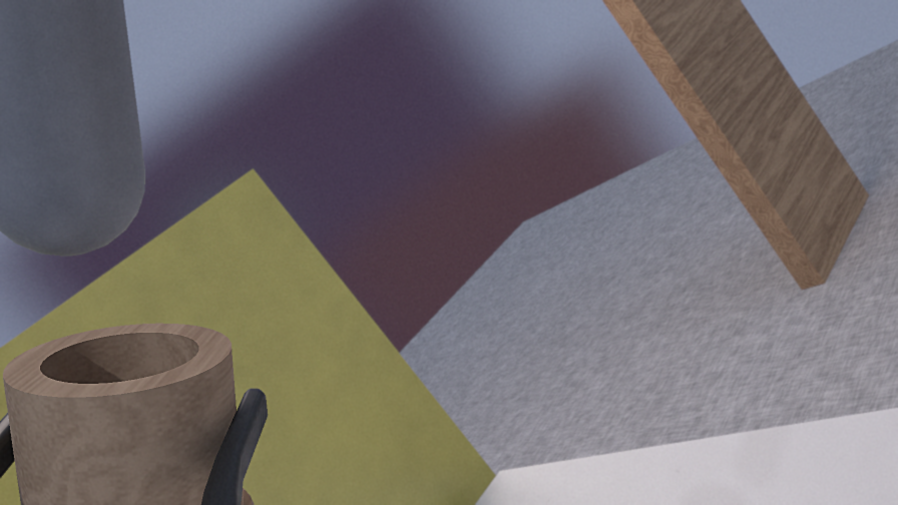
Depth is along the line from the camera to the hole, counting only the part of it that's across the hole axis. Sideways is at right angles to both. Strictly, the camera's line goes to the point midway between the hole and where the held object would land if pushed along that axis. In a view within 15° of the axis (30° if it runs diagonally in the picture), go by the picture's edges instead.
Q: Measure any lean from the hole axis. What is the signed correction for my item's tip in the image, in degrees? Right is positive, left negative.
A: -2°

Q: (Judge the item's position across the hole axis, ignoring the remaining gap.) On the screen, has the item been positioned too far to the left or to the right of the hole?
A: It has been positioned too far to the left.

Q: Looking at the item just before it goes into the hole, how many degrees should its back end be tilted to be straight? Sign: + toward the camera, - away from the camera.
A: -2°

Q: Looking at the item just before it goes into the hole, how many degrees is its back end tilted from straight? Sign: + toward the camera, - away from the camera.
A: +2°

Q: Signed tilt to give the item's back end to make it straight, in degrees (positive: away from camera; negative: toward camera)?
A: +2°

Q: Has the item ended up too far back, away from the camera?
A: No

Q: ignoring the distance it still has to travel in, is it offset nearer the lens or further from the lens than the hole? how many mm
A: nearer the lens, 17.3 mm

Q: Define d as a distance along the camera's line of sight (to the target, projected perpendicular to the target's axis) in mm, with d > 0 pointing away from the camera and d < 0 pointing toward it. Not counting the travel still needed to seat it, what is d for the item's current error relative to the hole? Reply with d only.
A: -17.3
